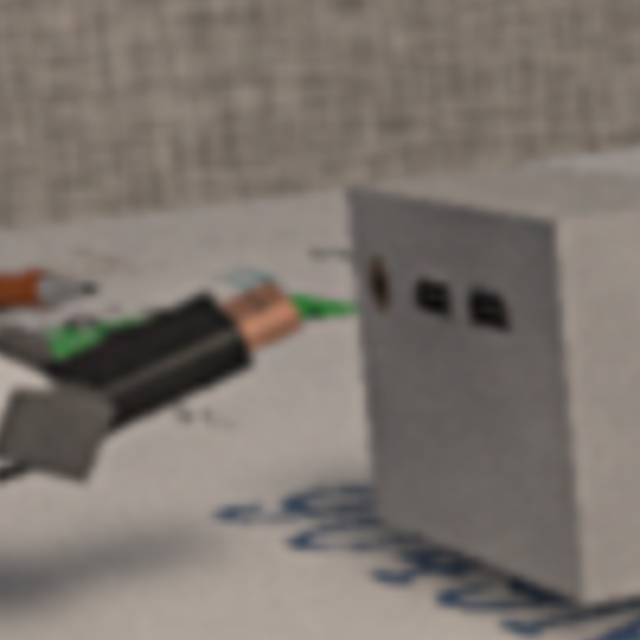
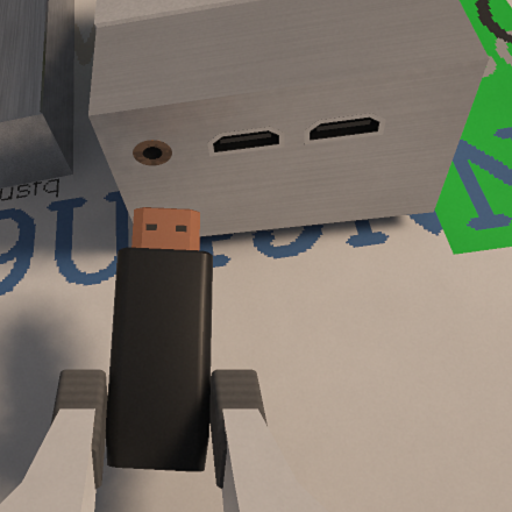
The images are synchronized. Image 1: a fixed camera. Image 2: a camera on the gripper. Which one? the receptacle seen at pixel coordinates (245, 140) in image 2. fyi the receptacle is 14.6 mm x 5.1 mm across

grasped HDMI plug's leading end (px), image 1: [285, 301]
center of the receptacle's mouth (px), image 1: [431, 297]
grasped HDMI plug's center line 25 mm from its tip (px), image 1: [132, 373]
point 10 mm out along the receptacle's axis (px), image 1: [368, 305]
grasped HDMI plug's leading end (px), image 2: [167, 210]
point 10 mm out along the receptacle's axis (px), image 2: [250, 176]
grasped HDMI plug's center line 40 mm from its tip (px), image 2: [158, 411]
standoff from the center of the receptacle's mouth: 16.2 mm
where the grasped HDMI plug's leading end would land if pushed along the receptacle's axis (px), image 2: [166, 152]
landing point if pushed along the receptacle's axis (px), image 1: [387, 288]
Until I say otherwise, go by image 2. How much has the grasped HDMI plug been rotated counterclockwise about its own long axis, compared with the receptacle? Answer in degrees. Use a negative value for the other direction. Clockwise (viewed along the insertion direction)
-11.3
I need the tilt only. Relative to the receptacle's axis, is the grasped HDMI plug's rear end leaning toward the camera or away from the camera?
away
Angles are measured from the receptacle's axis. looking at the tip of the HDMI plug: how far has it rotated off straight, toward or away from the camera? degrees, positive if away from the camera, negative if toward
-19.1°
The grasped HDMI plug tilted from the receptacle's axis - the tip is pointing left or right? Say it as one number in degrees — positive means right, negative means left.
+5.1
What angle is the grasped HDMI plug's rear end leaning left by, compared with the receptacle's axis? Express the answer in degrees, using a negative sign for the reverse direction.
+5.1
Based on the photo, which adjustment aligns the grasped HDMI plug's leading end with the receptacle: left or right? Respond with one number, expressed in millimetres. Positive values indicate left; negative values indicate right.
-18.0
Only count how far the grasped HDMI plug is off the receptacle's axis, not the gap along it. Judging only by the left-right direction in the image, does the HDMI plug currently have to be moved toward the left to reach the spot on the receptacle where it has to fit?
No
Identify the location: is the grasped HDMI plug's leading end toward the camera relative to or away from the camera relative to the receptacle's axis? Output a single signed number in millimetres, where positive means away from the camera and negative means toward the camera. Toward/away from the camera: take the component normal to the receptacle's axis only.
+1.7
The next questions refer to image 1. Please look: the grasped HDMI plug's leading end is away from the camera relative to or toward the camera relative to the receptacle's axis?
away
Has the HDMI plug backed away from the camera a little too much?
Yes
